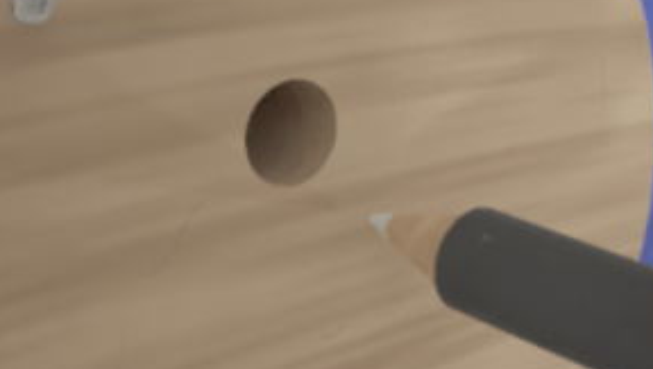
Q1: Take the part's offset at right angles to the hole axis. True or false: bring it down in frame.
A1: False
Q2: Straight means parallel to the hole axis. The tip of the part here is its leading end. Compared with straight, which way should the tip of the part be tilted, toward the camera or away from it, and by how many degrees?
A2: Away from the camera, 5°
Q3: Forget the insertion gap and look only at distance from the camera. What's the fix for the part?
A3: Move it toward the camera.
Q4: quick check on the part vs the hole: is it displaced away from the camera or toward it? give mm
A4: away from the camera, 15 mm
